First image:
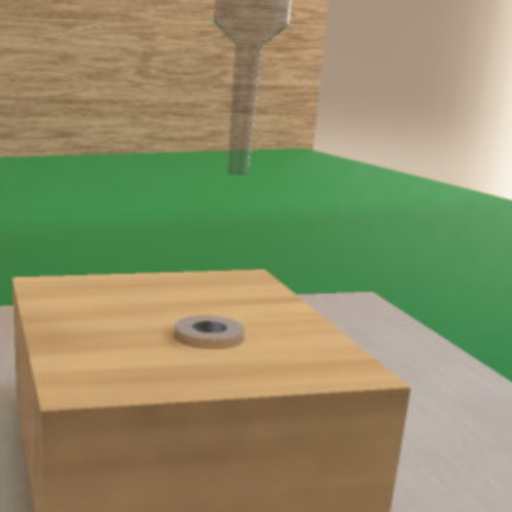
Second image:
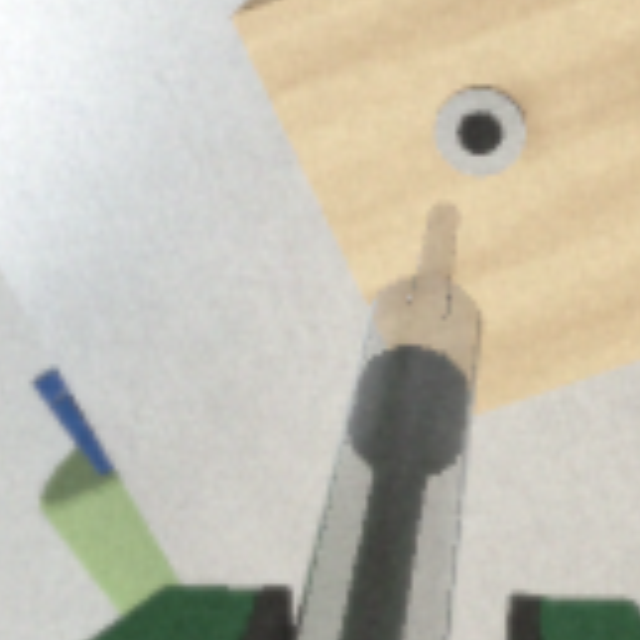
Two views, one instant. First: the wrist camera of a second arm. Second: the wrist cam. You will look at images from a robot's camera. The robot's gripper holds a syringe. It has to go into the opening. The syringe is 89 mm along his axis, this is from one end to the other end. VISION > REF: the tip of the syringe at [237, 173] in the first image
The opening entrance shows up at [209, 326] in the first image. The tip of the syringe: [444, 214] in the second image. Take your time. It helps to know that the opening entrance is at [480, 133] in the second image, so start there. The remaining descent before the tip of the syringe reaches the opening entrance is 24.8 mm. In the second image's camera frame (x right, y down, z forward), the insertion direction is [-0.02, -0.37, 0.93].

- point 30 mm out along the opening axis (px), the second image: [466, 224]
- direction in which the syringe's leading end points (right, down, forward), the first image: [-0.06, 0.96, 0.26]
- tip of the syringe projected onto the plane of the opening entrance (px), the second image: [458, 140]
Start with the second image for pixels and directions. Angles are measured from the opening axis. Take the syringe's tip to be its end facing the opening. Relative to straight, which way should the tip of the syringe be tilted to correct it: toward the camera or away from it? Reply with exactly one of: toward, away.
away
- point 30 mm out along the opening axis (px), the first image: [221, 139]
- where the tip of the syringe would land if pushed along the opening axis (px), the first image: [226, 326]
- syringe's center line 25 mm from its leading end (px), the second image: [422, 344]
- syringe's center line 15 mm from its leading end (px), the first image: [246, 70]
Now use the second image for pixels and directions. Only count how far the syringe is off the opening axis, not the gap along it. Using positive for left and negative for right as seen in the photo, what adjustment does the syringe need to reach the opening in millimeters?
-2.5 mm
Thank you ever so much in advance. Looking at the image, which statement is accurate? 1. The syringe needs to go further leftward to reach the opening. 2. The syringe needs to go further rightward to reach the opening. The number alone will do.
2
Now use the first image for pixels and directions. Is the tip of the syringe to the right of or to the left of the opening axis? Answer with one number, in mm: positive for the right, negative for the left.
2.7
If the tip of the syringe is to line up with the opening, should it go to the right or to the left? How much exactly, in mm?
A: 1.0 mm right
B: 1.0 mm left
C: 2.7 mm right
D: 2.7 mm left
D
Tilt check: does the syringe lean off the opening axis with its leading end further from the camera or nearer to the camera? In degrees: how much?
7° nearer
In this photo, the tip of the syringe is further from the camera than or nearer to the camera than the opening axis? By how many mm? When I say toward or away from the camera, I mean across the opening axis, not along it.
0.8 mm further
